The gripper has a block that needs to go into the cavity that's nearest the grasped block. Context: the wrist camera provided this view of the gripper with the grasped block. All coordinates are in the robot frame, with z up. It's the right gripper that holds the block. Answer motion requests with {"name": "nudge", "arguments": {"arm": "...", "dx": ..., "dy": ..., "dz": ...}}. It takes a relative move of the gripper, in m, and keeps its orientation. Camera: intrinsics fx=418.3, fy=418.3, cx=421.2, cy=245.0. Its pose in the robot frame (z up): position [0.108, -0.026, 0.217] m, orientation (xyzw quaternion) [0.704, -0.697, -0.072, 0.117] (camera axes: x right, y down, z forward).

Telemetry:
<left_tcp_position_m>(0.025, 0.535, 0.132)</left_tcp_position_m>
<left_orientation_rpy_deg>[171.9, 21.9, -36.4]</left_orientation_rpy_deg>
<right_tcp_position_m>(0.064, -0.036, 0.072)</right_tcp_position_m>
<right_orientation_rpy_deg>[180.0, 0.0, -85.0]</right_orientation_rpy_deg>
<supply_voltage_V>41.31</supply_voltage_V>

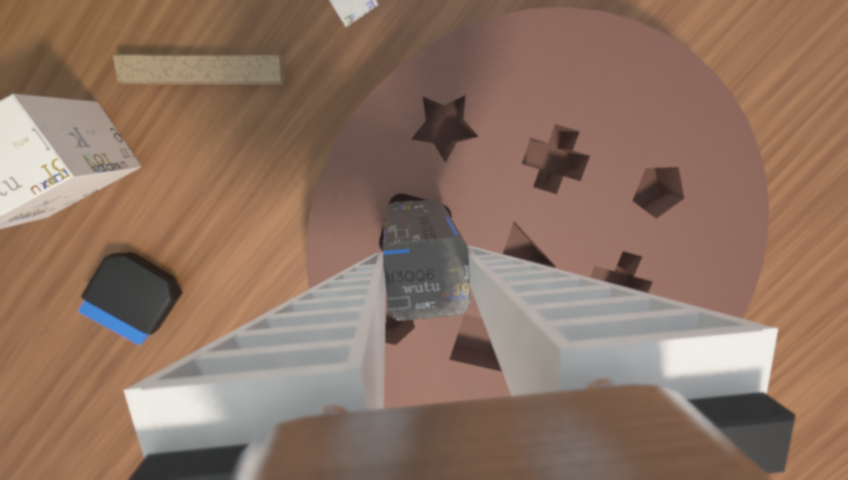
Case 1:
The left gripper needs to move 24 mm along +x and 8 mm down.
{"name": "nudge", "arguments": {"arm": "left", "dx": 0.024, "dy": 0.000, "dz": -0.008}}

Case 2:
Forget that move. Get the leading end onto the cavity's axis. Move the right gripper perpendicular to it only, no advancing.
{"name": "nudge", "arguments": {"arm": "right", "dx": 0.000, "dy": 0.000, "dz": 0.000}}
